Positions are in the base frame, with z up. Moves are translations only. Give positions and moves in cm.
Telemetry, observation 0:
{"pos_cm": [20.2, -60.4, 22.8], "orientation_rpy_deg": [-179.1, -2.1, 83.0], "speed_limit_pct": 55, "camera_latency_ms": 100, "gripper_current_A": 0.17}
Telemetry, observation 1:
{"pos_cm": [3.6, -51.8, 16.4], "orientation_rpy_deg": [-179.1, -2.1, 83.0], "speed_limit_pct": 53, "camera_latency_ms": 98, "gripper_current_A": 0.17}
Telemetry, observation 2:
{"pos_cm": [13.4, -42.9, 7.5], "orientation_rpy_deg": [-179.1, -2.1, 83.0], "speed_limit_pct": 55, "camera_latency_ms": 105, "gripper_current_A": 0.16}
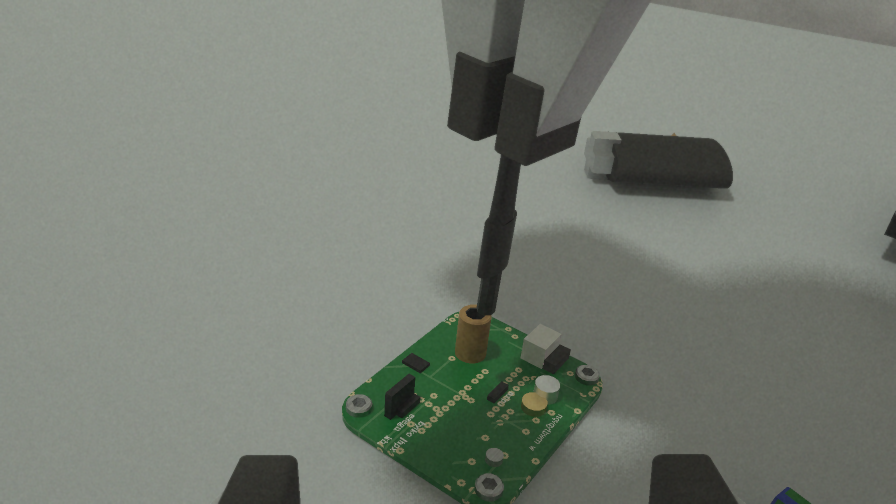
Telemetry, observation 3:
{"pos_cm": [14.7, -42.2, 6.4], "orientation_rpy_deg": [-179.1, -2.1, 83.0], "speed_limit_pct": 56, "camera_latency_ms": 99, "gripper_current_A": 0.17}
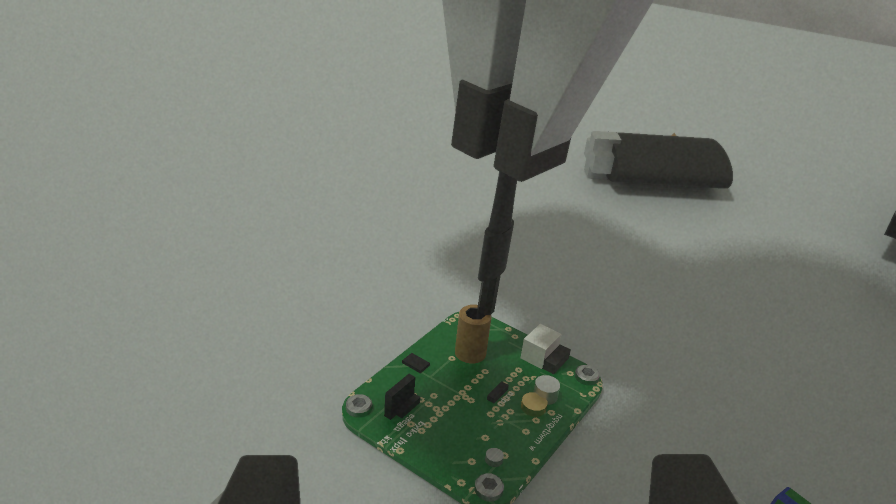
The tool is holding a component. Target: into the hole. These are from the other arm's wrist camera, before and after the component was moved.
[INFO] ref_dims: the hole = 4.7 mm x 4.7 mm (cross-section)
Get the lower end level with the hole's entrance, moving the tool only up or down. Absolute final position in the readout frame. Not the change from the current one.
[14.7, -42.2, 6.4]
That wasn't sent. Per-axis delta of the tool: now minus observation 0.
[-5.5, 18.2, -16.4]
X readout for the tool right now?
14.7 cm
